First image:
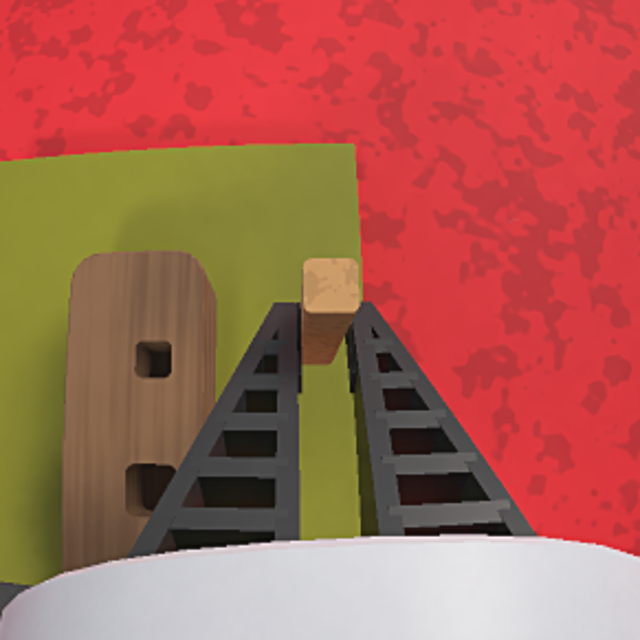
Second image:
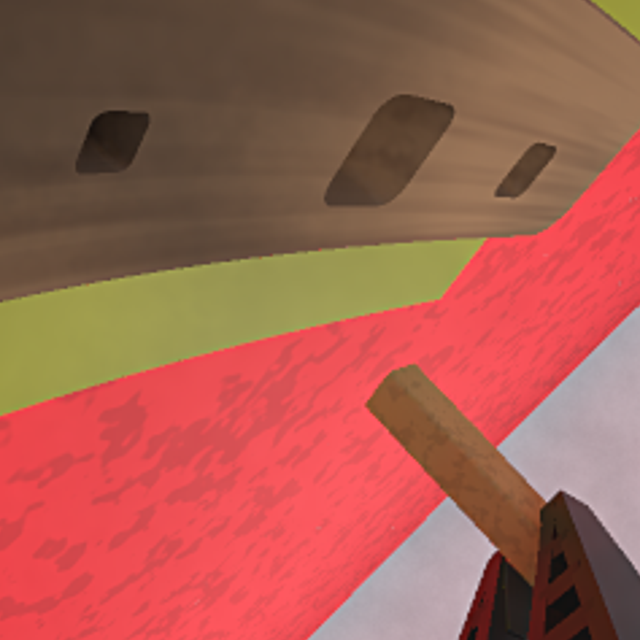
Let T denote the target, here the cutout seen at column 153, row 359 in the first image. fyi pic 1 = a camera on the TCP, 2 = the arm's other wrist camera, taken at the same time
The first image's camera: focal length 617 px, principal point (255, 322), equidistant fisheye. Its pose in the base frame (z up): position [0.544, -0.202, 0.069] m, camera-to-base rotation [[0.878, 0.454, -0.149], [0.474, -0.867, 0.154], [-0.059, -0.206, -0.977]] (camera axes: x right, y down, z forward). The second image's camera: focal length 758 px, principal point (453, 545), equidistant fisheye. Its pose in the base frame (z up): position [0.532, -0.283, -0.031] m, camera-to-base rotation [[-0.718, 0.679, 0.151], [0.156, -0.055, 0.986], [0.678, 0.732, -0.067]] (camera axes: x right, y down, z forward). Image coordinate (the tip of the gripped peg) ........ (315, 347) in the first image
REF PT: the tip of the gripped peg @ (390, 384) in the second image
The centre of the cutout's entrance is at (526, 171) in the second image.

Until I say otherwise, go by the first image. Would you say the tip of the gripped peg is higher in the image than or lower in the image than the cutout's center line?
Higher
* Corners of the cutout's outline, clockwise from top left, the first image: (135, 340), (172, 340), (171, 378), (134, 378)
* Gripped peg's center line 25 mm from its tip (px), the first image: (321, 324)
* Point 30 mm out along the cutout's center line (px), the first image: (115, 333)
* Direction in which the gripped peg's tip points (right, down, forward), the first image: [0.06, 0.20, 0.98]
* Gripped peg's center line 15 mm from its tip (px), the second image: (463, 462)
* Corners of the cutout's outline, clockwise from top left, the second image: (533, 140), (560, 147), (519, 198), (490, 196)
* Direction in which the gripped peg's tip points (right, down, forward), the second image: [-0.67, -0.73, 0.07]
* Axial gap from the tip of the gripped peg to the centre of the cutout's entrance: 2.4 mm
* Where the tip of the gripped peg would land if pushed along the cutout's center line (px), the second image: (379, 373)
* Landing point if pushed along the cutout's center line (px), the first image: (315, 349)

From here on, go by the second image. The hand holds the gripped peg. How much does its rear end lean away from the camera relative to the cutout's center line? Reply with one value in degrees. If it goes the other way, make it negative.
0
